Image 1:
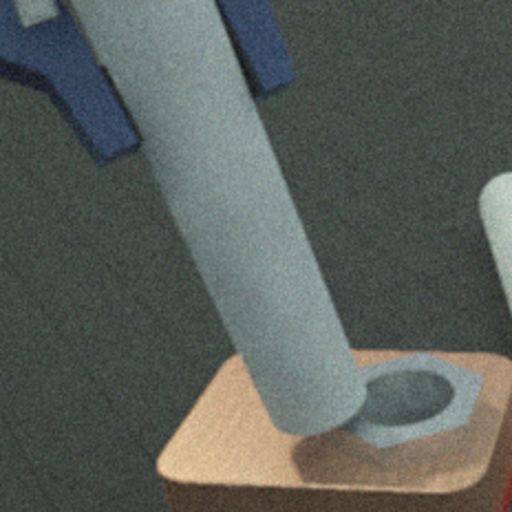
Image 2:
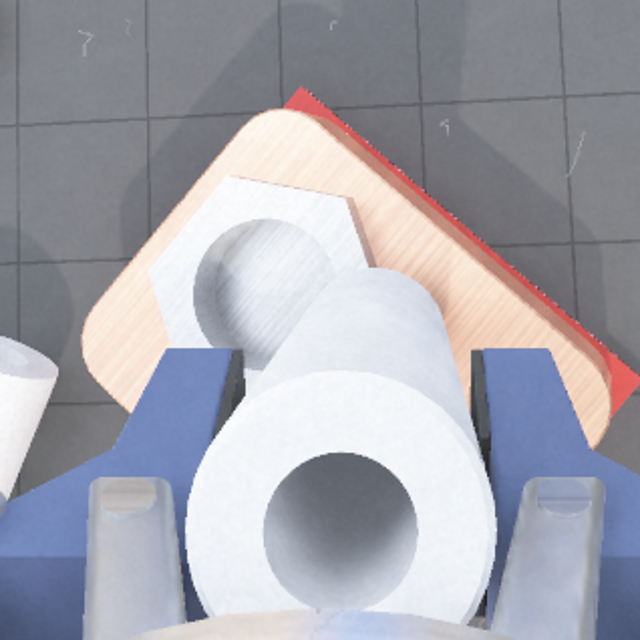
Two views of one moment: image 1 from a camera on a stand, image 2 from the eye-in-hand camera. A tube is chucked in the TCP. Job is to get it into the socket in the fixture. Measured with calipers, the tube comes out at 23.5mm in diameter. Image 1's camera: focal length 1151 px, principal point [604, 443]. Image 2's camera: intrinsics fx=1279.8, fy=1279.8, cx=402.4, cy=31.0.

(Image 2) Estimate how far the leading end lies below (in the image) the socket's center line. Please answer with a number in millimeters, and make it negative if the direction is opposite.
7.1
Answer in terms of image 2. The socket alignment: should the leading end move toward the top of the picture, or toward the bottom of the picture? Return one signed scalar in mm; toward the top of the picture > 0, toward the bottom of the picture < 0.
7.1
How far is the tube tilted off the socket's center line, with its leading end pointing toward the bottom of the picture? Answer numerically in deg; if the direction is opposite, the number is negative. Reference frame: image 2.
-1
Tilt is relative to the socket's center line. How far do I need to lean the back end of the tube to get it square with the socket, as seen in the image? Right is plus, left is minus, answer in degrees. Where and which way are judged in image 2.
-9°
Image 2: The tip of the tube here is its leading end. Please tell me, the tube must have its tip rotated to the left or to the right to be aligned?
To the right.
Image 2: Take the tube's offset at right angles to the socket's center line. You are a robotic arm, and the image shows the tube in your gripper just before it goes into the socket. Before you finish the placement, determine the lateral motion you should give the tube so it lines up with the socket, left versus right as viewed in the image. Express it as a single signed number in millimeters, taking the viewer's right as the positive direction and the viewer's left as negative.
-18.7 mm
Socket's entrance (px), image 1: [403, 397]
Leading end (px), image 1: [318, 403]
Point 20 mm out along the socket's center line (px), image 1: [391, 325]
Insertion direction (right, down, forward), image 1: [0.04, 0.81, 0.59]
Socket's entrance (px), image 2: [265, 294]
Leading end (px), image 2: [374, 341]
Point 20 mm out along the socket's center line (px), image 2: [230, 304]
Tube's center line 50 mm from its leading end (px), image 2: [364, 393]
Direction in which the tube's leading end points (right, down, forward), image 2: [0.00, 0.11, 0.99]
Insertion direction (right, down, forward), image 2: [0.16, 0.12, 0.98]
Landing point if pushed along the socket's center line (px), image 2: [376, 339]
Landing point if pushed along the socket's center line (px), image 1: [319, 410]
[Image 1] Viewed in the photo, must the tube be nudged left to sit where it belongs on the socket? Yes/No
No
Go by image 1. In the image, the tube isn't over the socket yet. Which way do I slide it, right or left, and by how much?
Right, 20.0 mm
